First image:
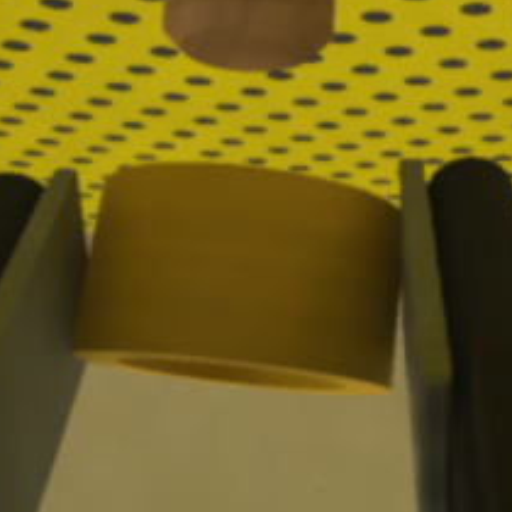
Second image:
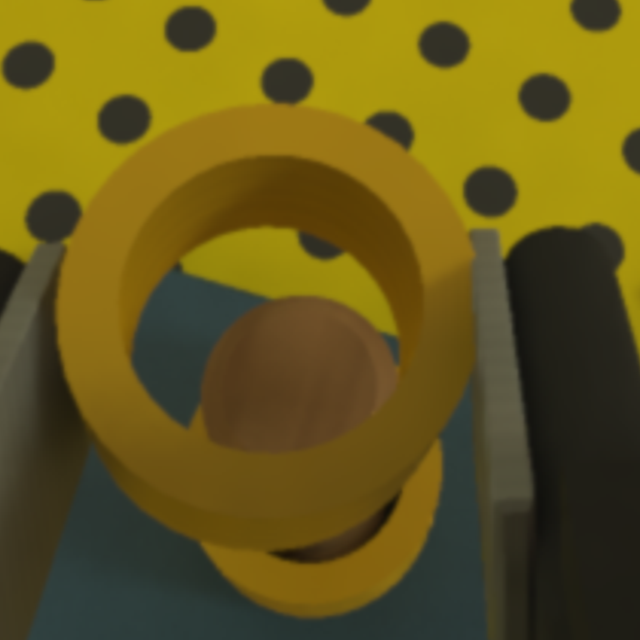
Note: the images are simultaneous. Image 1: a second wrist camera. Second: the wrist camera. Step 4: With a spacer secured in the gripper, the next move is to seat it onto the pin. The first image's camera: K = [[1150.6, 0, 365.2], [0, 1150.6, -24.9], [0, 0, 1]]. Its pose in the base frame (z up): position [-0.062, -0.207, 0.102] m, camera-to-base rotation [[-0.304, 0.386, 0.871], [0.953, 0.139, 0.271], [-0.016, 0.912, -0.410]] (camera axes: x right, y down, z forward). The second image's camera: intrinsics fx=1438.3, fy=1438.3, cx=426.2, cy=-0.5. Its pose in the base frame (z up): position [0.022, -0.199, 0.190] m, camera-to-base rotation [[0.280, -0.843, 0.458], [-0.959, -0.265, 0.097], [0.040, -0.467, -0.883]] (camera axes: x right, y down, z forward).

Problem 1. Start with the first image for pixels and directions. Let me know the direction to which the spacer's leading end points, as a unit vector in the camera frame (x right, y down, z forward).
[0.10, -0.91, 0.40]
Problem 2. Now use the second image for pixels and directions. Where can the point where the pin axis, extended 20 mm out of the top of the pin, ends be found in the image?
(289, 326)
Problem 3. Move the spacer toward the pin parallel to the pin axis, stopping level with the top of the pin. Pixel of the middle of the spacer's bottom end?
(277, 400)
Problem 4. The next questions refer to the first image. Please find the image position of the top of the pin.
(247, 49)
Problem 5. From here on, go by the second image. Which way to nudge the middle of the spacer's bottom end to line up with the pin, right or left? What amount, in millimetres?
right, 1.9 mm
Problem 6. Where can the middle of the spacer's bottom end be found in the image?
(267, 355)
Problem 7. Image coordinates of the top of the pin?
(299, 386)
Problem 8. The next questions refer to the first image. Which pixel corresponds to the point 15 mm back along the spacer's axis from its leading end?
(233, 366)
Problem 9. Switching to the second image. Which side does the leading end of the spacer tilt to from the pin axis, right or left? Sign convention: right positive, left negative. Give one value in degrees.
-5
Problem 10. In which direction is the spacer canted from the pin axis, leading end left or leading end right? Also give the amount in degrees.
left, 5°
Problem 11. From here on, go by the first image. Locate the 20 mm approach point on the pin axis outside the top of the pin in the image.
(235, 246)
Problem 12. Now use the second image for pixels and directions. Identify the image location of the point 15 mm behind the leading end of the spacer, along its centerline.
(273, 299)
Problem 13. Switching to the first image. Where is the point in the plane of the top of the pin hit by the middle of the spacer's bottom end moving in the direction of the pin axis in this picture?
(264, 46)
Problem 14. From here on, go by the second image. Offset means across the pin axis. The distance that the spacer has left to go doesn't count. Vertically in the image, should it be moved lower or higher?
Higher
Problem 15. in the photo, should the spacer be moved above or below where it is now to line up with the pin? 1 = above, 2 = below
1
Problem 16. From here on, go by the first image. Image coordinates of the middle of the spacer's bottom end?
(256, 202)
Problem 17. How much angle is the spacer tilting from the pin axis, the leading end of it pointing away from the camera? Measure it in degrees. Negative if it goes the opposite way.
-1
